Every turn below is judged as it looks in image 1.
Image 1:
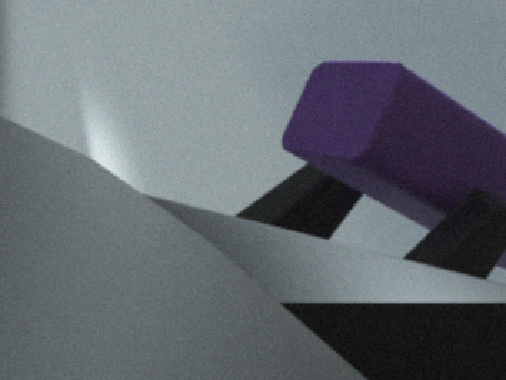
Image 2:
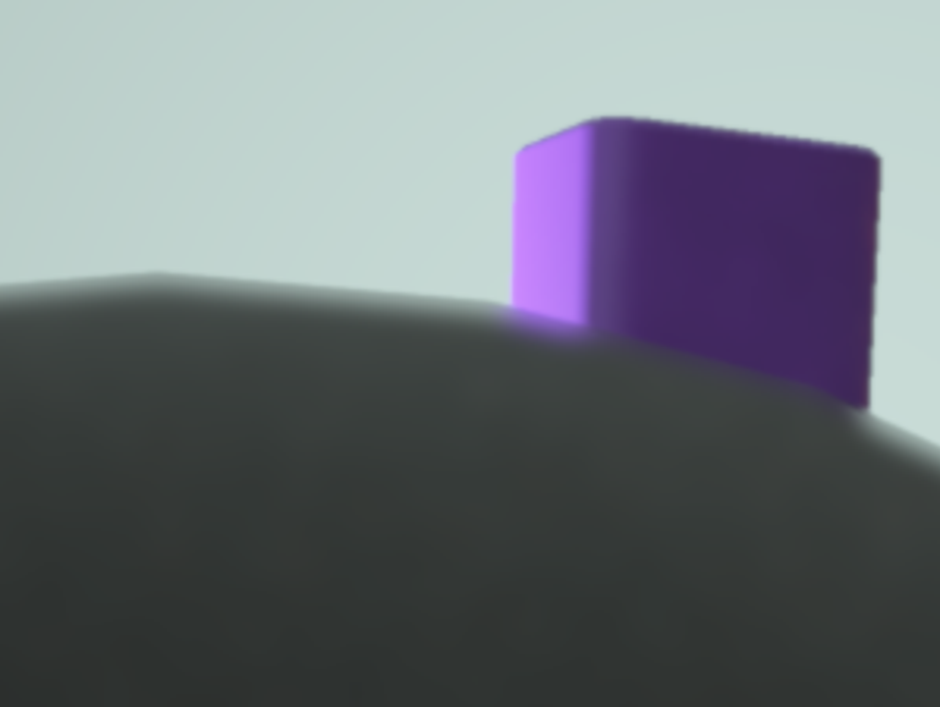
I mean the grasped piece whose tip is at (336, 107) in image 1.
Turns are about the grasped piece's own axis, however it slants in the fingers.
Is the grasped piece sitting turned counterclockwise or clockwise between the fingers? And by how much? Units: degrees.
27° counterclockwise
